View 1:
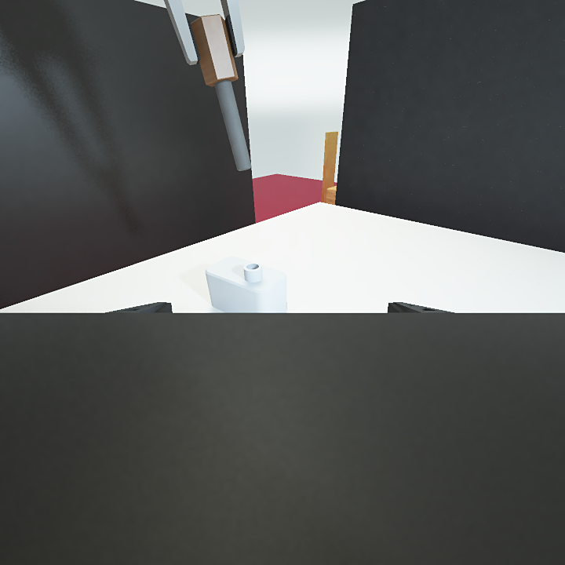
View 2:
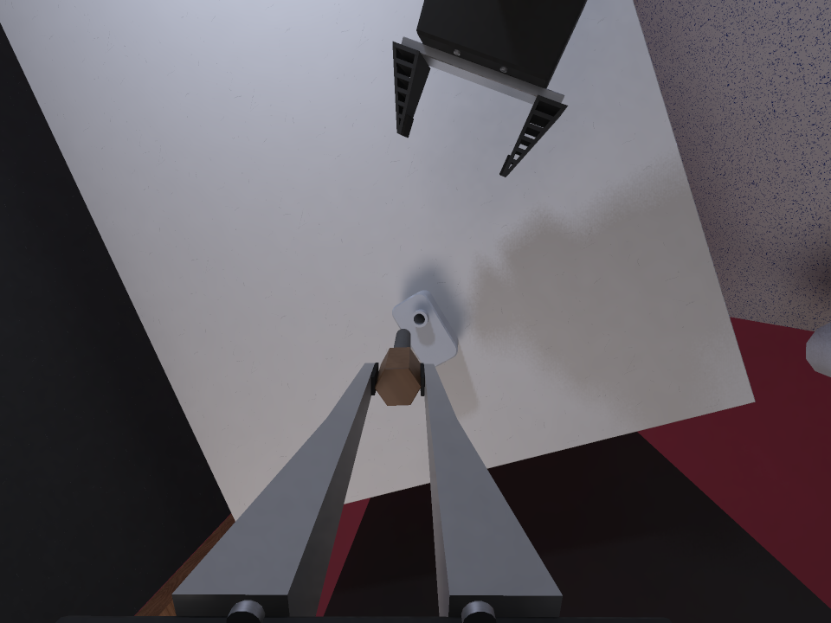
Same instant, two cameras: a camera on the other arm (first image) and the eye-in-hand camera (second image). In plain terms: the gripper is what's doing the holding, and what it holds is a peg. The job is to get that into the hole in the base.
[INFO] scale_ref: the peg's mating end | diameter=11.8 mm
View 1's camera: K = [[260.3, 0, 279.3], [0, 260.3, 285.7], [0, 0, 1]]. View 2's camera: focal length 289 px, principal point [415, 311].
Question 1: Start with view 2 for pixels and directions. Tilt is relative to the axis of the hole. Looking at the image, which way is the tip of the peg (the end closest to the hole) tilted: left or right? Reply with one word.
left
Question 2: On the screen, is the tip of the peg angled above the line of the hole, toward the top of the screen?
Yes
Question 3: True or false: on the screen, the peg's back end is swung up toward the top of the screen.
False
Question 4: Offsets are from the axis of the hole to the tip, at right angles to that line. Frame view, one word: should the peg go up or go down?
down
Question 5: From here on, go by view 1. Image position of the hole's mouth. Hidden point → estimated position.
[252, 266]
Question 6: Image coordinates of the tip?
[244, 169]
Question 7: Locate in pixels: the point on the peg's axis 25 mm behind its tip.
[235, 134]
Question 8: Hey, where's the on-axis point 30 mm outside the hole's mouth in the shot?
[250, 238]
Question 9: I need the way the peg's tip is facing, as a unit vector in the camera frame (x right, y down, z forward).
[0.20, 0.83, 0.52]
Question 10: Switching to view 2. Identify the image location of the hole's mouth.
[419, 319]
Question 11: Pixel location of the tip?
[403, 335]
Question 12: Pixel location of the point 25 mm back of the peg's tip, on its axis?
[402, 345]
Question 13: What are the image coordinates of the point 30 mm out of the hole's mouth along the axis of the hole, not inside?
[415, 324]
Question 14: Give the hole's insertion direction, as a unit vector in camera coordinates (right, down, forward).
[0.15, -0.14, 0.98]
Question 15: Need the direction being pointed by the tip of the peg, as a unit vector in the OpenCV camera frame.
[-0.01, -0.22, 0.98]
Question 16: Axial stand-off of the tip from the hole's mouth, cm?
8.94 cm
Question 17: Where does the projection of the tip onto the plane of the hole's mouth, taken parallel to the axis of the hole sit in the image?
[419, 317]
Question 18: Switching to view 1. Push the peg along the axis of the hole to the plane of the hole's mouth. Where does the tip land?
[253, 267]
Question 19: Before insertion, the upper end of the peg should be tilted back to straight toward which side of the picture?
Right
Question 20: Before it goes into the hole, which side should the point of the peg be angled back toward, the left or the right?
It should be angled back toward the left.
